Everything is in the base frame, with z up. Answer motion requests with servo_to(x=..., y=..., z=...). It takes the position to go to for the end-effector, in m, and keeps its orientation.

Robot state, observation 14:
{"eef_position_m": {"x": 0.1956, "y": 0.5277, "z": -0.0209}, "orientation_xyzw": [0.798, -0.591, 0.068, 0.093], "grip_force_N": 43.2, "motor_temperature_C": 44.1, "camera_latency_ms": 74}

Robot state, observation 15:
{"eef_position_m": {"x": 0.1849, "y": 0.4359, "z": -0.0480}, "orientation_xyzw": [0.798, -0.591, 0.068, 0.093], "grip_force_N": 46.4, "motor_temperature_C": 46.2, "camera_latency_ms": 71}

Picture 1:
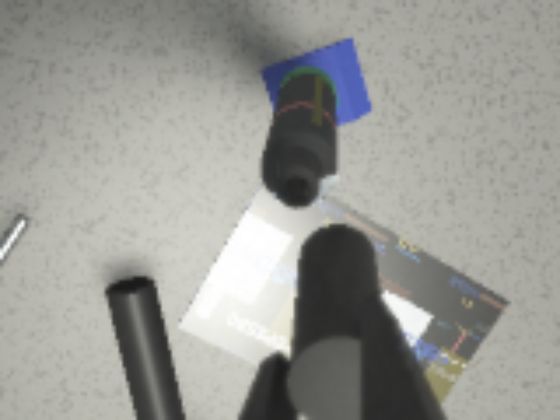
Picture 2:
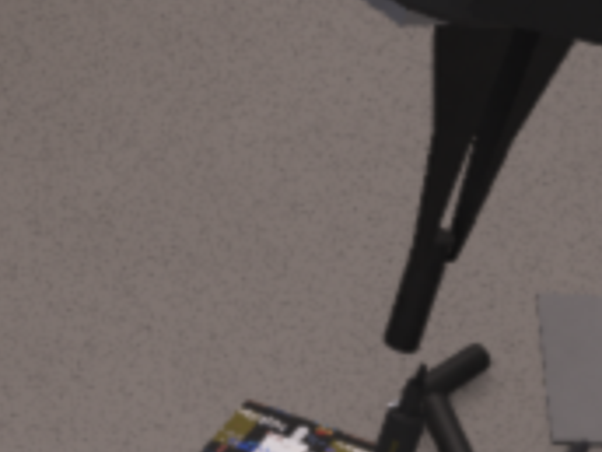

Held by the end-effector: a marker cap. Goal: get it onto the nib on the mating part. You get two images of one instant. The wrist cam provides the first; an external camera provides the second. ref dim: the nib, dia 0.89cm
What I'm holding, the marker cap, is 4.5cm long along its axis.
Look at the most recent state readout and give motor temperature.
46.2 C
